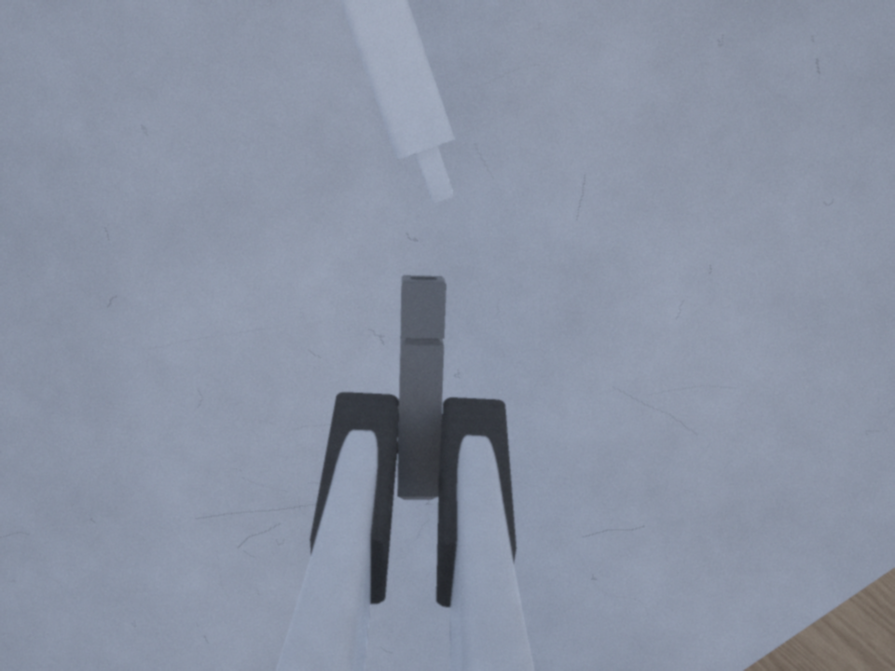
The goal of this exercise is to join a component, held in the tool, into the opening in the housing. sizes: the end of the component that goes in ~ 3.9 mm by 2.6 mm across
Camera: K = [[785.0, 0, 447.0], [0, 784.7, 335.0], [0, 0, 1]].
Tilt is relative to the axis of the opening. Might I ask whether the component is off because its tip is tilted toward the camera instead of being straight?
Yes

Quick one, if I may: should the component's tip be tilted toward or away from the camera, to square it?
Away

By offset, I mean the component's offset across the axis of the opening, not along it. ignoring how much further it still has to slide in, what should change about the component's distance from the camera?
make it closer

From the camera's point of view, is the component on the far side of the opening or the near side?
The far side

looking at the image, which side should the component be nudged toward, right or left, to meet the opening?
left

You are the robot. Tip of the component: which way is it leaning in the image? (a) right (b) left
a

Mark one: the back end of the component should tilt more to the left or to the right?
right
